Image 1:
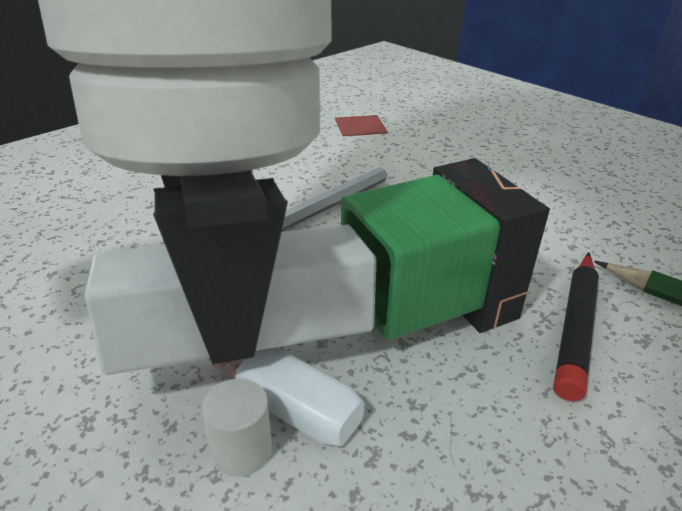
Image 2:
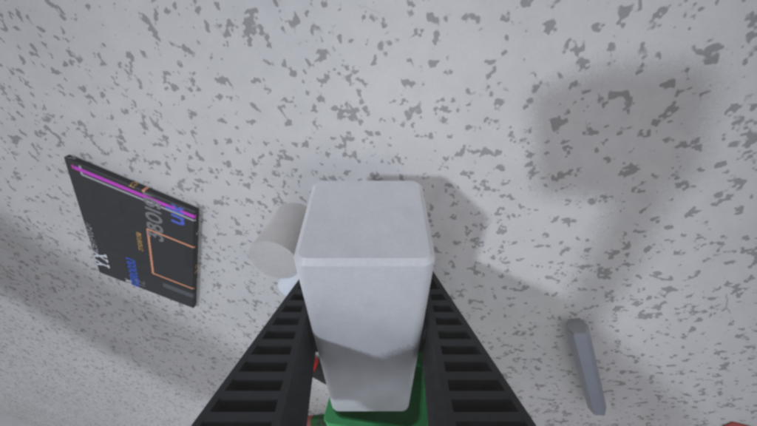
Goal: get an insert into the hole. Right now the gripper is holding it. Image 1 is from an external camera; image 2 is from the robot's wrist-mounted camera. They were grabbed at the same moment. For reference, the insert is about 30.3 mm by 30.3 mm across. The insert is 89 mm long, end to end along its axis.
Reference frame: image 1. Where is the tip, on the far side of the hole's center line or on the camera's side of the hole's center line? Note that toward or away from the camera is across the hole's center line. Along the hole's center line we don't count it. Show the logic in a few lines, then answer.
Image 1: tip at (362, 276), hole at (364, 267)
Image 2: tip at (370, 371), hole at (381, 375)
Let g be the gap along the axis, d the offset away from image 1's camera, and s the offset downward in image 1
s ≈ 2.6 mm
In image 1 it looks 1.6 mm out along the axis: 0.92 g + 0.39 d = 1.6
In image 2 it looks -3.9 mm across the axis (right is positive): 0.96 d - 0.27 s = -3.9
Solving: g = 3.2 mm, d = -3.3 mm
Final answer: Camera's side

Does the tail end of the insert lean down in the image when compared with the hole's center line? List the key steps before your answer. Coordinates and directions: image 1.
Tip at (362, 276)
50 mm back along its center line: (221, 295)
If it were straight, that would be at (226, 315)
The difference has a component of 21.1 px up in the image
At about 3.01 px/mm, that's 21.1 / 3.01 = 7.0 mm
Its tail end leans asin(7.0 / 50) = 8° that way, so its tip points down in the image
Final answer: No

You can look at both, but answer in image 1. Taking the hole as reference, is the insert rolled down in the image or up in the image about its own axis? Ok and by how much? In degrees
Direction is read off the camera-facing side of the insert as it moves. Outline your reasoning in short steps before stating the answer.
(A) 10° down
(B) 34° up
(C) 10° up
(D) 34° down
Across its tip, its midline runs from (361, 309) to (362, 240)
Matched to the hole, that would run from (359, 305) to (365, 244)
So it's rolled about 10° up in the image
Final answer: C

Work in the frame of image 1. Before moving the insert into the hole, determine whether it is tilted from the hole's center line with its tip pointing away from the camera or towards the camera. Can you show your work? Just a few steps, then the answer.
If it were straight, the insert would be seen about 68° from end-on
It's seen about 73° from end-on
Its tail end leans 73 - 68 = 5° away from the camera, so its tip points towards the camera
Final answer: Towards
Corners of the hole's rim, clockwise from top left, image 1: (344, 206), (390, 255), (384, 330), (343, 277)
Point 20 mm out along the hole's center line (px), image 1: (314, 282)
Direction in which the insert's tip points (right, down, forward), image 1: [0.96, -0.12, 0.26]
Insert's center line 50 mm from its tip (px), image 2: (368, 304)
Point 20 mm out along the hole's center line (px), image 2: (374, 350)
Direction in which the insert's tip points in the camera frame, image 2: [0.00, 0.76, 0.65]
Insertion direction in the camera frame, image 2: [0.15, 0.80, 0.58]
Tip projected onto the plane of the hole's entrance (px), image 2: (372, 375)
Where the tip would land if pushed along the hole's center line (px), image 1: (369, 273)
